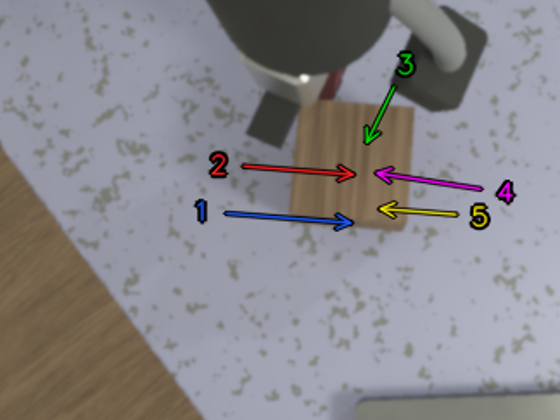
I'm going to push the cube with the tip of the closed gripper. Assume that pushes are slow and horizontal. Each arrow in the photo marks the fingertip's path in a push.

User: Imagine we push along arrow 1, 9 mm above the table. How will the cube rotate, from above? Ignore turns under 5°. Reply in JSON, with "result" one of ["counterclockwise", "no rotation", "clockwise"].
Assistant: {"result": "counterclockwise"}
